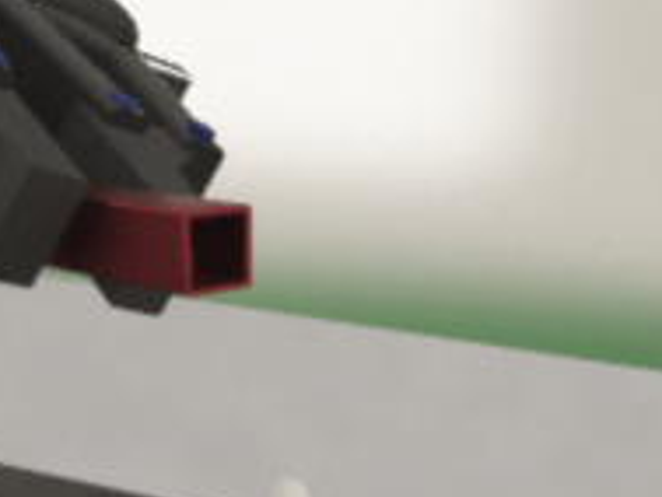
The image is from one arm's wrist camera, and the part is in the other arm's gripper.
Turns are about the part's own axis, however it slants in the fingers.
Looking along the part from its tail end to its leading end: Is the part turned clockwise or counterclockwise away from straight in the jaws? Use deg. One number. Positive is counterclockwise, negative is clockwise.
-18

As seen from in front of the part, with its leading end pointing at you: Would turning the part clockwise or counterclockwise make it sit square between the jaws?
Clockwise

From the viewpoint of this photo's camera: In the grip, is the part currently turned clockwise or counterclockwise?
Counterclockwise

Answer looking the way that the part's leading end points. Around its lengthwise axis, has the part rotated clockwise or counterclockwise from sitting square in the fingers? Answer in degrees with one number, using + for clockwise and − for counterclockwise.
18
